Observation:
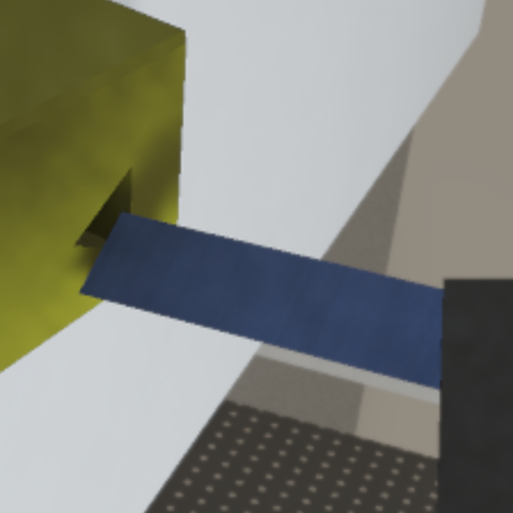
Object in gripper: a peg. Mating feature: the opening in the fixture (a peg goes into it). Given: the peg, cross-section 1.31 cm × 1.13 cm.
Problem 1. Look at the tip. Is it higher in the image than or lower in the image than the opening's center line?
Lower

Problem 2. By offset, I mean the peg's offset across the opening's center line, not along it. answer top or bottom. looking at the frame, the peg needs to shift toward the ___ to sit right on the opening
top

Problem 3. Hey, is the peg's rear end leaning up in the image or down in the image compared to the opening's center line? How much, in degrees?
Up, 10 deg

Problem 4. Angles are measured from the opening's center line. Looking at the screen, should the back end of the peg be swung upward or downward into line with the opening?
downward

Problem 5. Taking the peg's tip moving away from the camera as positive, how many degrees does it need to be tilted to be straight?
-2°
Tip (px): (111, 267)
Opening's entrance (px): (112, 221)
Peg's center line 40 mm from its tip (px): (379, 335)
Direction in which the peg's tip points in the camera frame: [-0.90, -0.24, 0.35]
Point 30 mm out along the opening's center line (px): (297, 307)
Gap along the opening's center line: 2.6 mm
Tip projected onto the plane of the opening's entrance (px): (96, 259)
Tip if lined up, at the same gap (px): (127, 228)
